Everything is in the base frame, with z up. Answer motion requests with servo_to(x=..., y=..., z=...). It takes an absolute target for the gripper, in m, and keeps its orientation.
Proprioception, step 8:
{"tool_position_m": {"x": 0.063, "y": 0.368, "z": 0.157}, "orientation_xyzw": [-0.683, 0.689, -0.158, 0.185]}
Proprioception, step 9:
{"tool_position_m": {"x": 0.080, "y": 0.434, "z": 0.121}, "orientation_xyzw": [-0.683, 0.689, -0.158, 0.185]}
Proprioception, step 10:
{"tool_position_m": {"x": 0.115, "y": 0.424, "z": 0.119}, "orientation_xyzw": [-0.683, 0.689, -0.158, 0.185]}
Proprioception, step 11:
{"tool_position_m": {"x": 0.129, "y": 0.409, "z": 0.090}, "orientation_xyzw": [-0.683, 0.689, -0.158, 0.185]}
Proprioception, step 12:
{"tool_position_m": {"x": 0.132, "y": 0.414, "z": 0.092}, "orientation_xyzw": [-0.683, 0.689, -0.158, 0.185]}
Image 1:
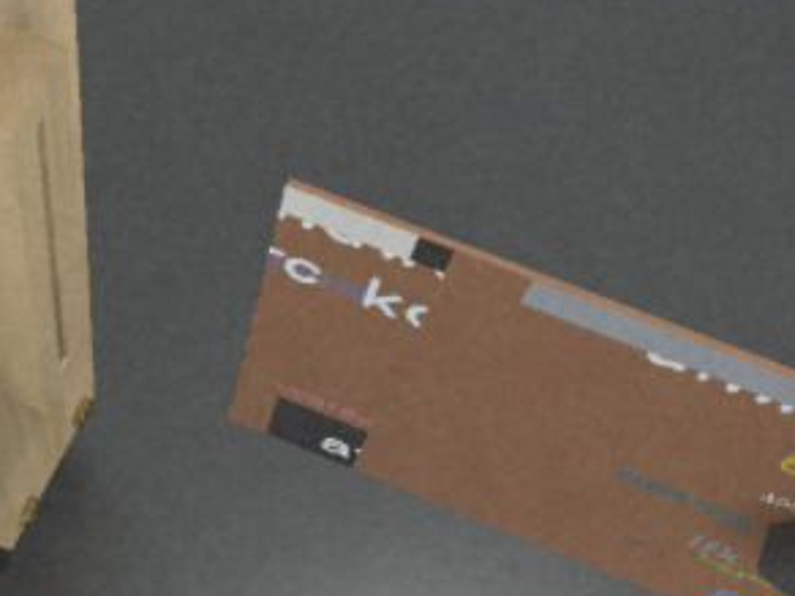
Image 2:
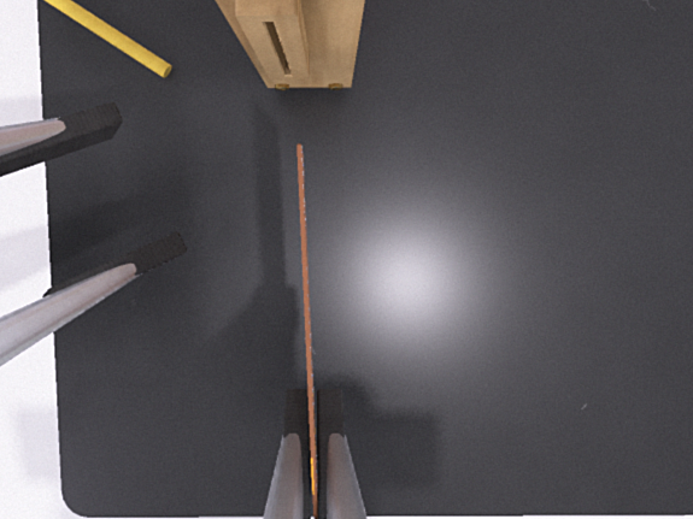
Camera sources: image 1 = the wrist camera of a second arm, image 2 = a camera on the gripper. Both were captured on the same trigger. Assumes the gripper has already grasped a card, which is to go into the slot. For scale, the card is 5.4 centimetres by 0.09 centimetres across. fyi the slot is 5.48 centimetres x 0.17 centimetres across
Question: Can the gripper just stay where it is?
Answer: servo_to(x=0.132, y=0.414, z=0.092)
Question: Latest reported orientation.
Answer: [-0.683, 0.689, -0.158, 0.185]
